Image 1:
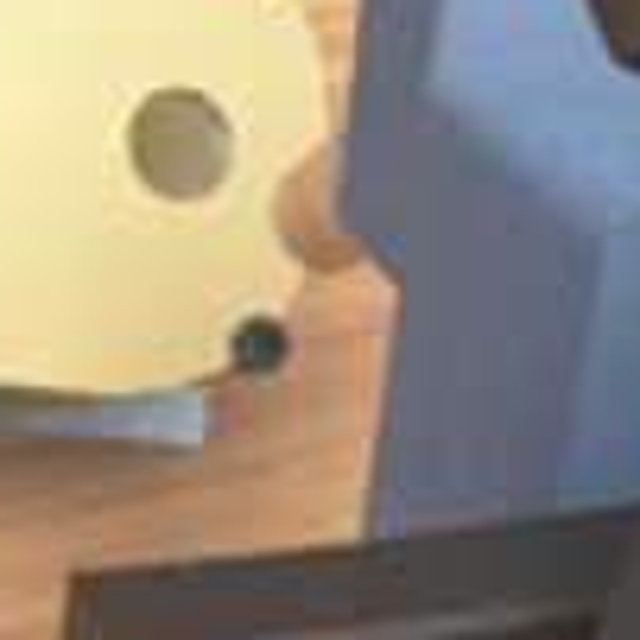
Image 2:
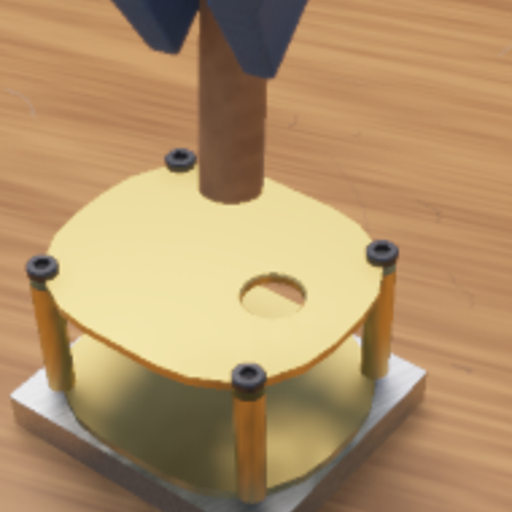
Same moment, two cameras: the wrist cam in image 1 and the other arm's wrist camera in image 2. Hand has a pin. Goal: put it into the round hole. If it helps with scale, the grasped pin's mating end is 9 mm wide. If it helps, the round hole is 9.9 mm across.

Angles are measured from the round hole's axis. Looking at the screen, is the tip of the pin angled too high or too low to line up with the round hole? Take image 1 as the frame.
Too low
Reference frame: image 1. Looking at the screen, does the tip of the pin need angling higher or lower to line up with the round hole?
Higher
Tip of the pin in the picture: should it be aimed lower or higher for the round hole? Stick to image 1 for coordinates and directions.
higher
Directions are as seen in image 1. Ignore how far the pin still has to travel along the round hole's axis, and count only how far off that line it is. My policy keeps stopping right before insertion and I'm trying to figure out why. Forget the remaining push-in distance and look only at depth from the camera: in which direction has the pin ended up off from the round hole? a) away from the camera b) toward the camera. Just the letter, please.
b
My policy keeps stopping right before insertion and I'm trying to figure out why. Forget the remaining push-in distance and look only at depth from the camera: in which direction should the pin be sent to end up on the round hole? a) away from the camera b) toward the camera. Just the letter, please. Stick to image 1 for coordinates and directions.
a
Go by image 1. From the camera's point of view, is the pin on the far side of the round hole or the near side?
The near side
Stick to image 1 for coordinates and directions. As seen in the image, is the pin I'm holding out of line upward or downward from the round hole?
downward
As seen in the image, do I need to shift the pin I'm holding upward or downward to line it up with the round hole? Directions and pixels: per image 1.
upward
